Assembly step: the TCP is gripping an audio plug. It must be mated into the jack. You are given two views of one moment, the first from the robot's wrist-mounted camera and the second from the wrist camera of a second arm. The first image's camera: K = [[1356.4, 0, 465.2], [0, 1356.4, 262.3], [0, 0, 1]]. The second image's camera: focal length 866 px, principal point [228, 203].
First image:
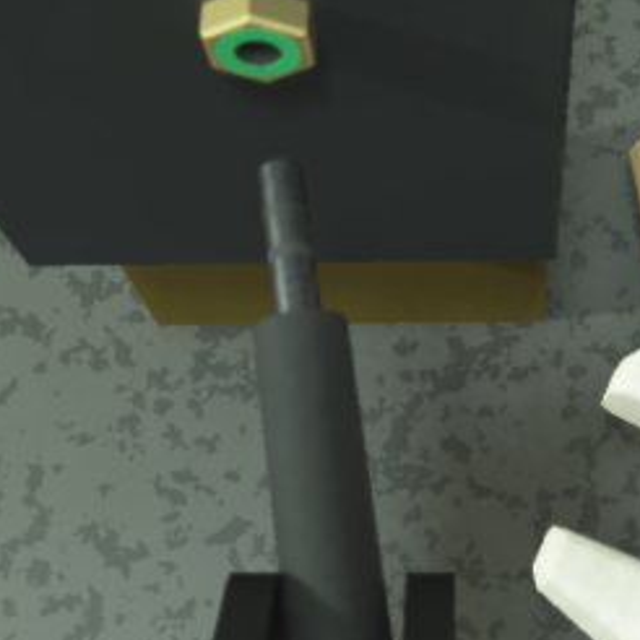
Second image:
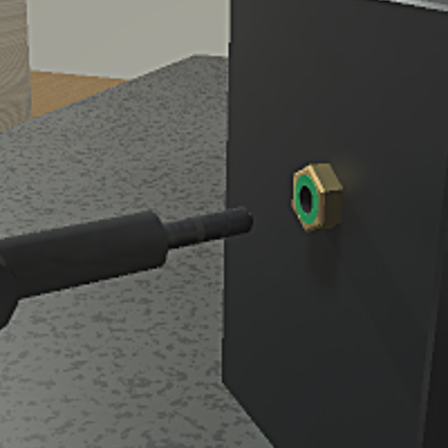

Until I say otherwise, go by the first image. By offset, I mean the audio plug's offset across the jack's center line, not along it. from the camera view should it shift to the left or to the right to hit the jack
to the left

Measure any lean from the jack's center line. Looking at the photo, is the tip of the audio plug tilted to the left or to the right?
To the left.

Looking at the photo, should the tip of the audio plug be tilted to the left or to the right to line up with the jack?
To the right.

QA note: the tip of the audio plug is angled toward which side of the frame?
Left
